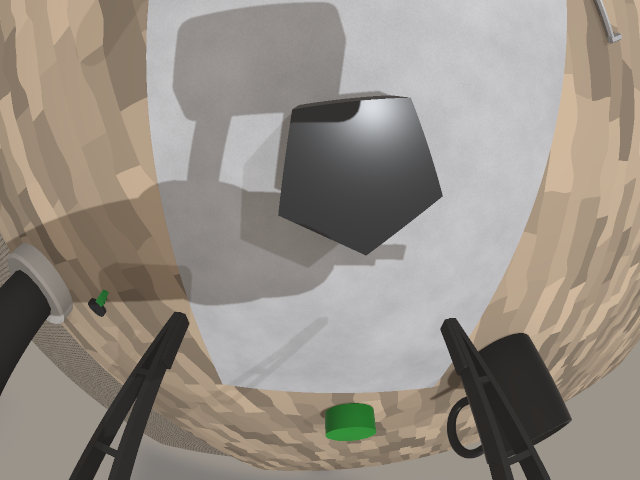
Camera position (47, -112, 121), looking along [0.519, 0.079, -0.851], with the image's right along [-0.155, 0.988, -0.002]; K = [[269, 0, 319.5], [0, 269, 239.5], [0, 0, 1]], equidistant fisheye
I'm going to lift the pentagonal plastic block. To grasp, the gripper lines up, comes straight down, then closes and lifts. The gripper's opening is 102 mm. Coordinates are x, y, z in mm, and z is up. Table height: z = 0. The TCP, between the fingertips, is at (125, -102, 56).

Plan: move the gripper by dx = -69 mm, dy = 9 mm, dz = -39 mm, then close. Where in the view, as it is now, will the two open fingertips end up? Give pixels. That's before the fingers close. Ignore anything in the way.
(234, 121) and (481, 137)

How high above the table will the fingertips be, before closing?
17 mm

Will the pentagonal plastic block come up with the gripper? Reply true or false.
true

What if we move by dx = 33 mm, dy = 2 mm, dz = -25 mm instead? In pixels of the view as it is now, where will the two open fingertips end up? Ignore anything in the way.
(216, 325) and (404, 330)

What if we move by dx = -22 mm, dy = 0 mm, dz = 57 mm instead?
(103, 427) and (538, 429)
